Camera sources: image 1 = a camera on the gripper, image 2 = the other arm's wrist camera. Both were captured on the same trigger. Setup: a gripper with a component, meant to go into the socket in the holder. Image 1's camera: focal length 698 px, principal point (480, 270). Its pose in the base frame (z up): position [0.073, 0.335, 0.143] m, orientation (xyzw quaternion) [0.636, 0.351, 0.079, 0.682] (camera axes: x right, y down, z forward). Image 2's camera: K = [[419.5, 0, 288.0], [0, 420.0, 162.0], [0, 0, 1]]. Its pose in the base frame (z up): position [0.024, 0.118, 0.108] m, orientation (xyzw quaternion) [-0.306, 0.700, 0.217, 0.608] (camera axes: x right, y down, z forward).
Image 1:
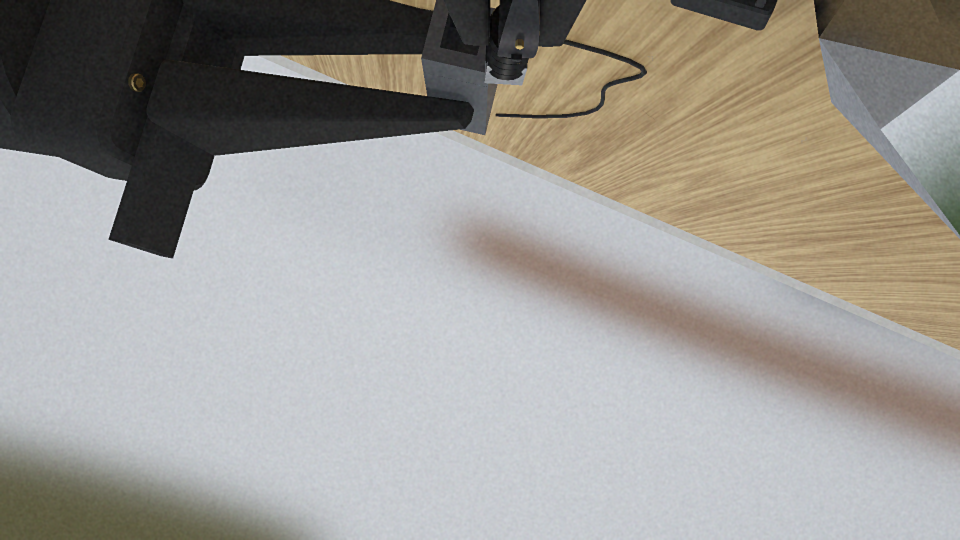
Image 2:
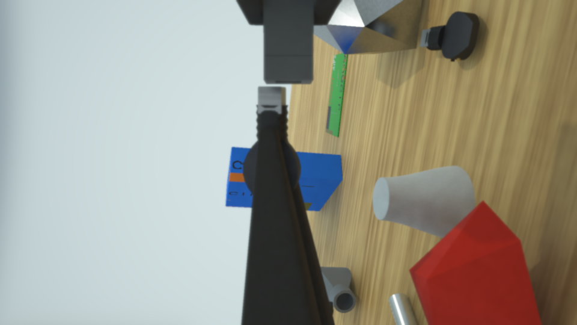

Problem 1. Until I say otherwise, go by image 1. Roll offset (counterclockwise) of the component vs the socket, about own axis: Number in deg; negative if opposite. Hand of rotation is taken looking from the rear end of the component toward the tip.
11
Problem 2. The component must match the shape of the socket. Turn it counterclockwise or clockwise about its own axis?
clockwise
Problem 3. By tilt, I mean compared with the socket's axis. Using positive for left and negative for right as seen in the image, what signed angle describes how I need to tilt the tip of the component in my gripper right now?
-3°
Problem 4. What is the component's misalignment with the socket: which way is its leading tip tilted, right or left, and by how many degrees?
Left, 3 degrees
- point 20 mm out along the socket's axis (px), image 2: (288, 141)
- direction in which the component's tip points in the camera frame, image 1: [-0.06, 0.13, 0.99]
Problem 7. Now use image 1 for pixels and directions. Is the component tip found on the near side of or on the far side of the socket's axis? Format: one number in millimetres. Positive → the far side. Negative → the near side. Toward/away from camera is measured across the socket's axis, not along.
-8
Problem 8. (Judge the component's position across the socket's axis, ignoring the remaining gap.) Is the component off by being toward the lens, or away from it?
Toward the lens, 8 mm.
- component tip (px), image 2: (272, 86)
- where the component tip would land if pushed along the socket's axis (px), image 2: (272, 84)
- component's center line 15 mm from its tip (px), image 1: (510, 36)
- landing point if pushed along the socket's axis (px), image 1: (503, 68)
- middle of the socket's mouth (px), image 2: (288, 82)
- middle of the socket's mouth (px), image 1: (462, 34)
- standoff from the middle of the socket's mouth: 1 mm
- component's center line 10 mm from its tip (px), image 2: (272, 114)
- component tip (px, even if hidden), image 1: (503, 67)
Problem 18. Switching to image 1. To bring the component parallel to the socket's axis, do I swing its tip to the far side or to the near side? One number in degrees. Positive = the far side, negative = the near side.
-1
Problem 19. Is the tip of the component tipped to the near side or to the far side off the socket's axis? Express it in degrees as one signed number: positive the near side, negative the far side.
-1
